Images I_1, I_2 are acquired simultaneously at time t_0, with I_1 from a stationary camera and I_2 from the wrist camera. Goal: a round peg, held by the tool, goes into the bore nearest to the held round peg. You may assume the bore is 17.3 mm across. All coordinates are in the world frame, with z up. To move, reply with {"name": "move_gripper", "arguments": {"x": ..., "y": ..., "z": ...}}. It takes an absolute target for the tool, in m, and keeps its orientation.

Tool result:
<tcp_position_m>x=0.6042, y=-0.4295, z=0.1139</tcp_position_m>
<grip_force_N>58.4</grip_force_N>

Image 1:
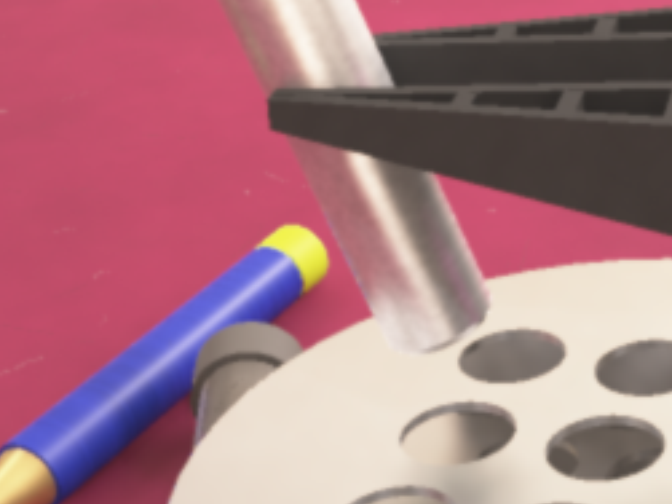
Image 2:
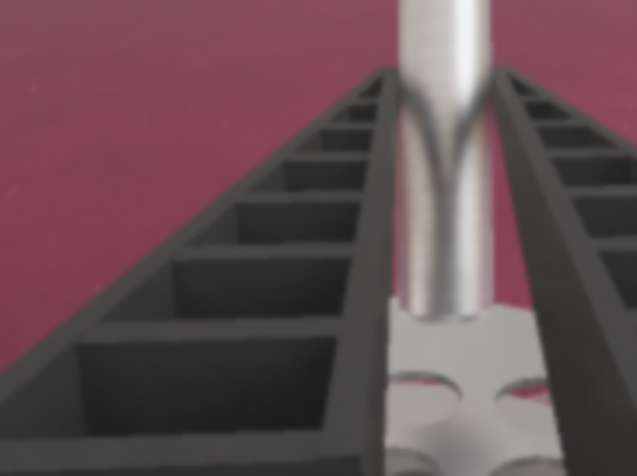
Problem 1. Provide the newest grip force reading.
58.4 N
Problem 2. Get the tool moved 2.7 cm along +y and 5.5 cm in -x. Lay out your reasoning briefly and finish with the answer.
Now at x=0.6042, y=-0.4295, z=0.1139
Move by x=-0.0550, y=0.0270, z=0.0000
x: 0.6042 - 0.0550 = 0.5492
y: -0.4295 + 0.0270 = -0.4025
z: 0.1139 + 0.0000 = 0.1139
Final answer: {"name": "move_gripper", "arguments": {"x": 0.5492, "y": -0.4025, "z": 0.1139}}
